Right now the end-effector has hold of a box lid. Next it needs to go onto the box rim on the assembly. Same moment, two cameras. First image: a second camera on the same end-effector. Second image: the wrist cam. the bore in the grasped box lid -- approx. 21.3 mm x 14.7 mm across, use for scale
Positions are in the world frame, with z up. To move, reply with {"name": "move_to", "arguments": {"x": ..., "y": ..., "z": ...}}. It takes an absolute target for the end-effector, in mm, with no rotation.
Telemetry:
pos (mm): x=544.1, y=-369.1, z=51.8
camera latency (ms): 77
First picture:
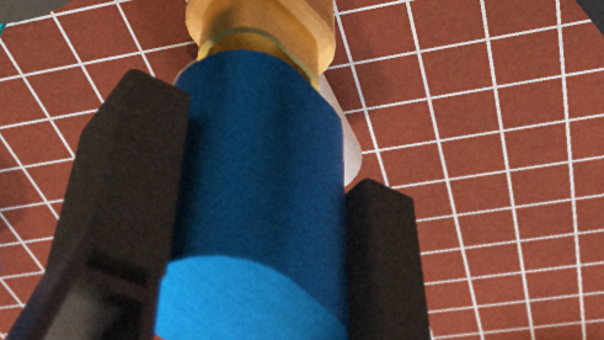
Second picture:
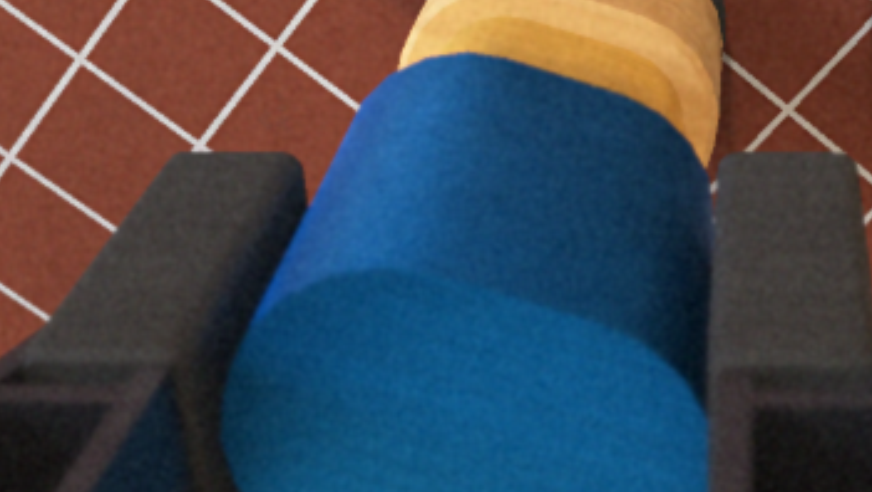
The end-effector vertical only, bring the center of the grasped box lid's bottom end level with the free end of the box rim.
{"name": "move_to", "arguments": {"x": 544.1, "y": -369.1, "z": 43.9}}
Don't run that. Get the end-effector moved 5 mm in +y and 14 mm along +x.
{"name": "move_to", "arguments": {"x": 558.1, "y": -364.1, "z": 51.8}}
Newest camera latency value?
77 ms
